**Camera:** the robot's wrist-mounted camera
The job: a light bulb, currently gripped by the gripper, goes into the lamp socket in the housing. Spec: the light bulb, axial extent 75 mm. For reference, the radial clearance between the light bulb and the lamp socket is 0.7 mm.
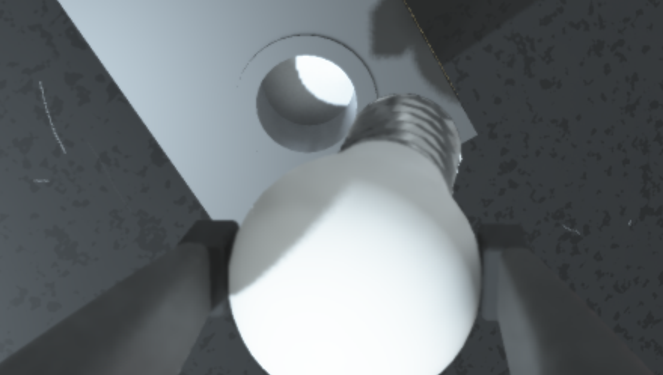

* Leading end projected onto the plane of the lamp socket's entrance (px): (393, 92)
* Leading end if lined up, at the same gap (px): (302, 158)
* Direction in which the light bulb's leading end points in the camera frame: [0.17, -0.45, 0.88]
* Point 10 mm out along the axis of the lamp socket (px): (305, 115)
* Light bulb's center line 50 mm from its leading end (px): (360, 265)
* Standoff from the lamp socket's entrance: 44.7 mm

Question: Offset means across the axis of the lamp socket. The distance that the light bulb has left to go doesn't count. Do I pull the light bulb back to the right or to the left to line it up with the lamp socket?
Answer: left

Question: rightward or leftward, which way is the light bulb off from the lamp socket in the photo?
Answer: rightward
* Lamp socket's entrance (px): (306, 105)

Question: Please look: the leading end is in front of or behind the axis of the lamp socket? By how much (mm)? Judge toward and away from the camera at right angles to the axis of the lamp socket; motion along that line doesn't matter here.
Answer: In front, 1.7 mm

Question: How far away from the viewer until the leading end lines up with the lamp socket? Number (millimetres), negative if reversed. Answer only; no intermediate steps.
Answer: 1.7

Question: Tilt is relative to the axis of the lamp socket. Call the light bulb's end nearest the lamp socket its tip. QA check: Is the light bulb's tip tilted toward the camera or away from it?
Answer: The tip is tilted 7° toward the camera.

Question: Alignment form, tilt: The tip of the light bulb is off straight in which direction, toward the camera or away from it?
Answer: The tip is off straight by 7° toward the camera.

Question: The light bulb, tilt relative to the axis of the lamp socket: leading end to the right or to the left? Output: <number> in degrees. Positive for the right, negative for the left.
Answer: 14

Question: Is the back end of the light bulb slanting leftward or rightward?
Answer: It slants leftward.
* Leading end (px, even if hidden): (406, 142)
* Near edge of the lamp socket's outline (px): (301, 56)
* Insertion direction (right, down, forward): [-0.07, -0.33, 0.94]
